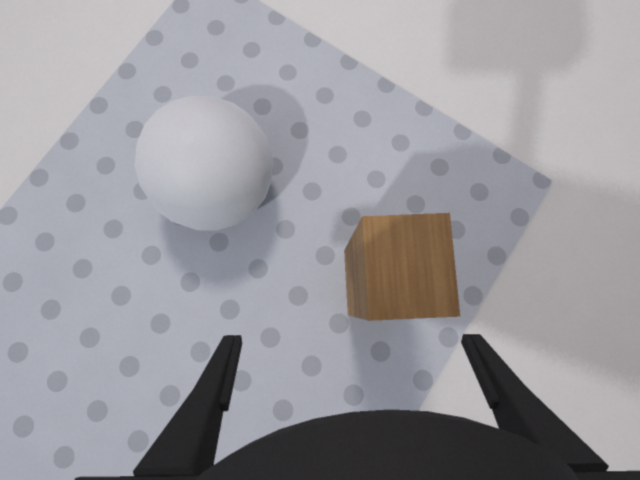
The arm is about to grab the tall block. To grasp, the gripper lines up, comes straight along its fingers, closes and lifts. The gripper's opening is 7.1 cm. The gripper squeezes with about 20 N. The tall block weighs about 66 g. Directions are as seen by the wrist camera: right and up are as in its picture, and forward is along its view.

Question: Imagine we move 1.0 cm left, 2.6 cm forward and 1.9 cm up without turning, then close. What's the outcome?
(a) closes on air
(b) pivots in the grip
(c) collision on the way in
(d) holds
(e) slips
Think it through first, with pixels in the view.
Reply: Open fingertips: [228, 273] and [411, 272]
Their height above the table: 7.7 cm
Way in: a finger hits the tall block at [424, 302].
Answer: c

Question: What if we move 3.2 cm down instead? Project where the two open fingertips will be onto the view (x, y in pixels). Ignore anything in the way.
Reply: [242, 437] and [461, 435]

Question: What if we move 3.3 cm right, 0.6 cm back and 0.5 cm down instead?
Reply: [346, 359] and [574, 357]

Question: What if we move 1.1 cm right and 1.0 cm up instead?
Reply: [276, 309] and [495, 308]

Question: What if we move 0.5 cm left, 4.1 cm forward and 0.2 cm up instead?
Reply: [249, 310] and [416, 309]

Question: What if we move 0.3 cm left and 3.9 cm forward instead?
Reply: [252, 315] and [420, 314]

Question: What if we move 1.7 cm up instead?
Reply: [242, 286] and [461, 285]

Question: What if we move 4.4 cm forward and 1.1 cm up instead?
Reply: [262, 289] and [425, 288]
